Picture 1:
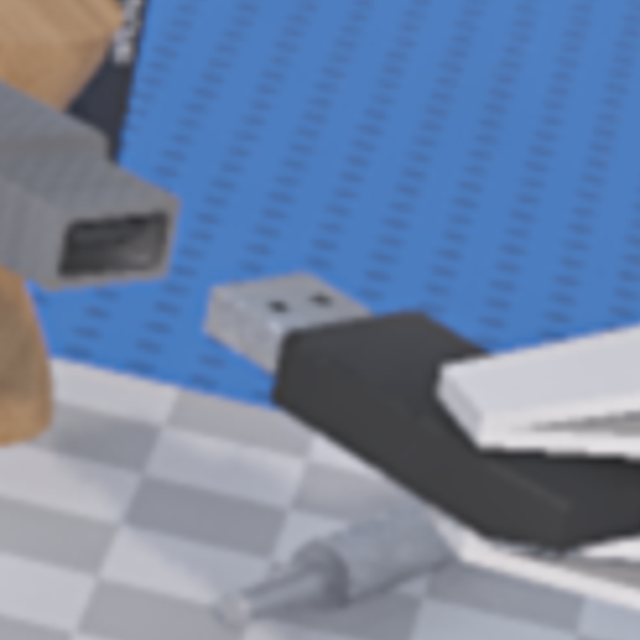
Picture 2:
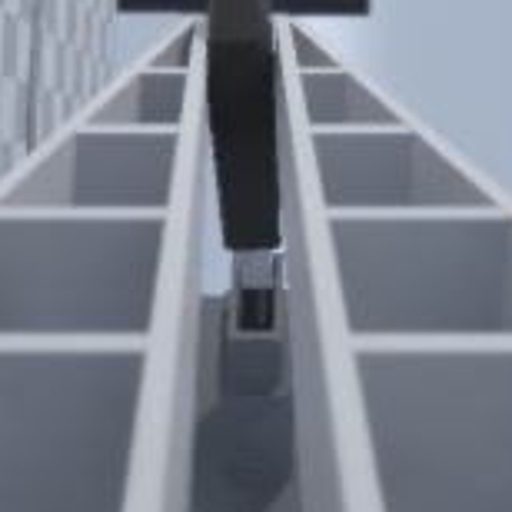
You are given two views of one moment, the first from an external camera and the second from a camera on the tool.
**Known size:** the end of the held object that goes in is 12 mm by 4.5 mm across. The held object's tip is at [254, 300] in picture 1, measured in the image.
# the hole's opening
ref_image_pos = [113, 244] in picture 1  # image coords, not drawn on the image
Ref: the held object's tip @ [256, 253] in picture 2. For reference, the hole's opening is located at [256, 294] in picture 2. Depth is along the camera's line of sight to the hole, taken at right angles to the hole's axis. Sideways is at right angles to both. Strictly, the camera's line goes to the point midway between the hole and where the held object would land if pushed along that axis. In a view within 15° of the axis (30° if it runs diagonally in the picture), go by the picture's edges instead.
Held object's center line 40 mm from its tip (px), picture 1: [556, 487]
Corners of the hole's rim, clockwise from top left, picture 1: [69, 226], [165, 215], [157, 262], [61, 273]
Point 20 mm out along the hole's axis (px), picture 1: [257, 323]
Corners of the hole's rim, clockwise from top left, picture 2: [242, 260], [273, 261], [271, 329], [239, 328]
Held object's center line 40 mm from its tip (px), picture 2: [239, 48]
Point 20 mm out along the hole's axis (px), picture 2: [255, 213]
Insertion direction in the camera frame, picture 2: [0.02, 0.71, 0.70]
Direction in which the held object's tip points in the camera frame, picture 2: [0.06, 0.72, 0.69]
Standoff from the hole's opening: 16 mm
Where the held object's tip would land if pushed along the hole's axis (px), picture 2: [257, 314]
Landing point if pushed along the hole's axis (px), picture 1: [142, 239]
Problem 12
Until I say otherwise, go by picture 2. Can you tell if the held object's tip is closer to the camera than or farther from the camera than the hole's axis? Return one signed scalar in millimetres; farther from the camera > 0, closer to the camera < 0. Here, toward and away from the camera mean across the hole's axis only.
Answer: -4
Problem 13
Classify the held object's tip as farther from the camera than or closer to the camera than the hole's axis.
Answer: Closer
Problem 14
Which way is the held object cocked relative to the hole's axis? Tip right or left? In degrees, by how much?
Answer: Right, 2 degrees
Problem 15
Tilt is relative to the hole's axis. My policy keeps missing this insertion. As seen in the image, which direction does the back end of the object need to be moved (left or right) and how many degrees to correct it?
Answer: Right, 2 degrees
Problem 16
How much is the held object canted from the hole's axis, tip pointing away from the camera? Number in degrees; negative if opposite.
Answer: -1
